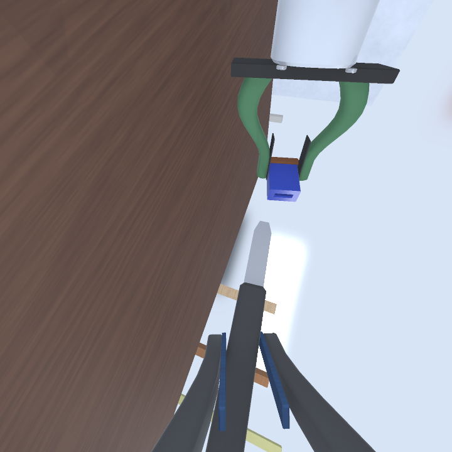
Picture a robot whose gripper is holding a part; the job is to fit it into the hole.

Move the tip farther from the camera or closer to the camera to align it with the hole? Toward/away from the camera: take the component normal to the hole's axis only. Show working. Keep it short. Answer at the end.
Tip at (264, 221), hole at (283, 195)
Gap along the axis ≈ 25.7 mm
Pushed straight in, it lands at (264, 192)
Its miss has a component of 4.9 px closer to the camera
Scale that way ≈ 0.84 px/mm
Offset = 4.9 / 0.84 = 5.8 mm
=> Farther

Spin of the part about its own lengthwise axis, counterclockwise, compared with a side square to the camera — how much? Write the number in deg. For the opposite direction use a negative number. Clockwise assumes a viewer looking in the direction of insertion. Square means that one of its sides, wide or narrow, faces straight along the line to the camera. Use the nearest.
-4

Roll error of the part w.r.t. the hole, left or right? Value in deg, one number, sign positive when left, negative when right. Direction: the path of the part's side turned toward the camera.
0

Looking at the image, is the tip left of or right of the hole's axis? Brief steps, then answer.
Tip at (264, 221), hole at (283, 195)
Gap along the axis ≈ 25.7 mm
Pushed straight in, it lands at (264, 192)
Its miss has a component of 19.1 px left
Scale that way ≈ 1.37 px/mm
Offset = 19.1 / 1.37 = 13.9 mm
=> Left

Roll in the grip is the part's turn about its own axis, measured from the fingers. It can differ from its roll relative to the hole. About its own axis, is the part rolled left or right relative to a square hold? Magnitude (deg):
0°
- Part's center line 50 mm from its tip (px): (251, 297)
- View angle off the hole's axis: 52°
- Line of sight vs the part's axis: 58°
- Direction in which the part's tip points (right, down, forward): [0.23, -0.85, 0.47]
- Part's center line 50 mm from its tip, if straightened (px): (265, 299)
